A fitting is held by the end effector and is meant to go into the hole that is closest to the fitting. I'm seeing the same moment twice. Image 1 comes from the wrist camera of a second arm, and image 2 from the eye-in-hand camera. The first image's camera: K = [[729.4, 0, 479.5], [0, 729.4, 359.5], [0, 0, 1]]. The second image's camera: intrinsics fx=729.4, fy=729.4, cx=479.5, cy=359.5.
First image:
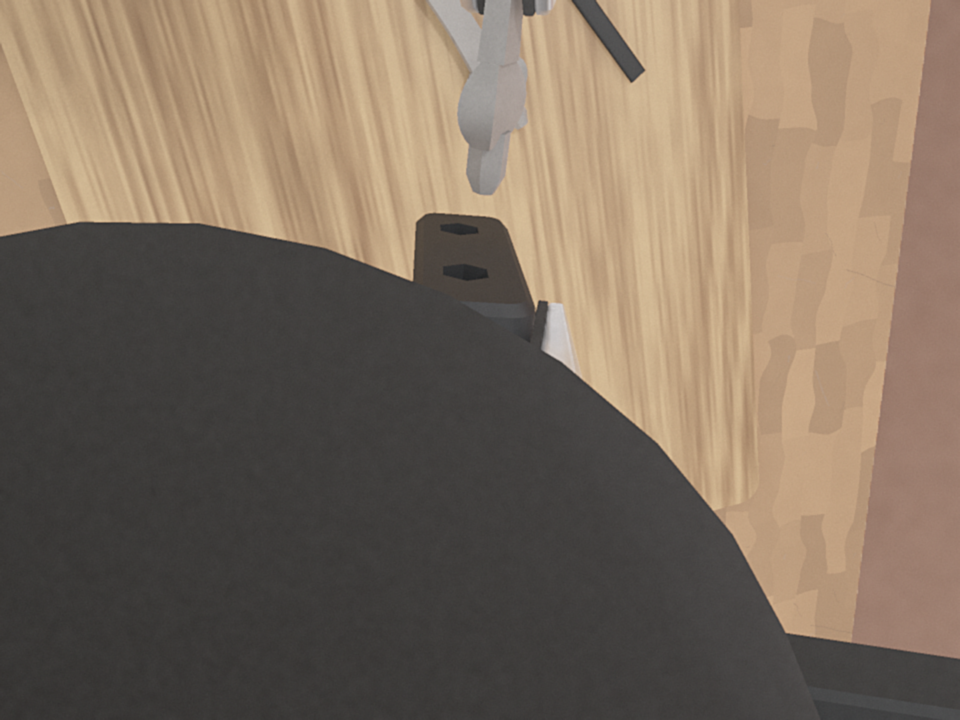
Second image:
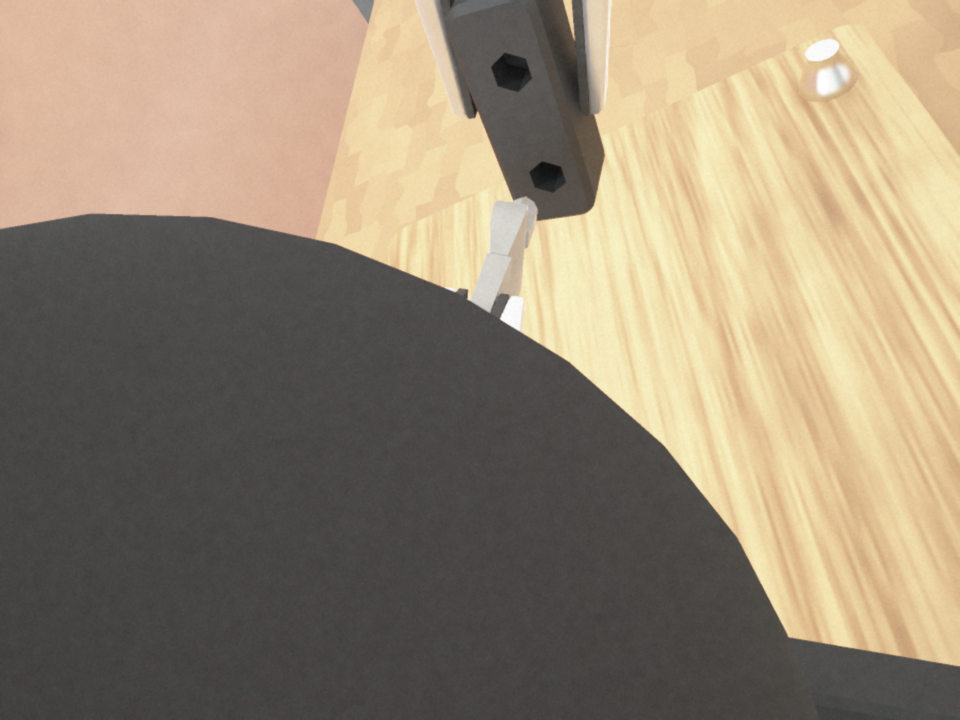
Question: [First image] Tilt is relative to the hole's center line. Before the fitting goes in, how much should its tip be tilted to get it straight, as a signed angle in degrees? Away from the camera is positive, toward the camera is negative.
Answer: -3.2°
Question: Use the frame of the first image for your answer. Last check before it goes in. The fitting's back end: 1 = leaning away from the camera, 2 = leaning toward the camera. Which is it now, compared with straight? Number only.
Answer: 2
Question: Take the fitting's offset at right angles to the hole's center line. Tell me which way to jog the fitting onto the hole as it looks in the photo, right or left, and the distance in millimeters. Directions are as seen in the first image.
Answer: Left, 4.7 millimeters
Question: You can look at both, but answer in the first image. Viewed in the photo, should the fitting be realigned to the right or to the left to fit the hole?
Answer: Left
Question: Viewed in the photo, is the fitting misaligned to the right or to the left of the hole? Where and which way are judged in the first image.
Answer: Right
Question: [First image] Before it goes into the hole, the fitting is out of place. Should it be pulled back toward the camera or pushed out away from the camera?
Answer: Pulled back
